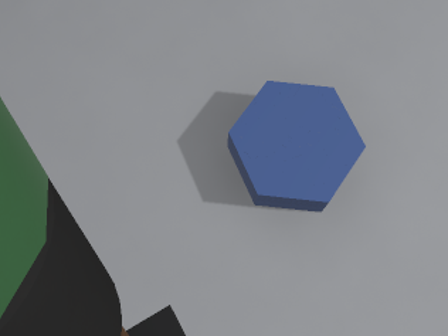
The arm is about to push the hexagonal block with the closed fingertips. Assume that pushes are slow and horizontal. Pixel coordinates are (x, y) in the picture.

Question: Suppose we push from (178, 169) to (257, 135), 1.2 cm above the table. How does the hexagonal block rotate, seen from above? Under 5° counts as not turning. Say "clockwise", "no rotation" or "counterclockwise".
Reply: clockwise
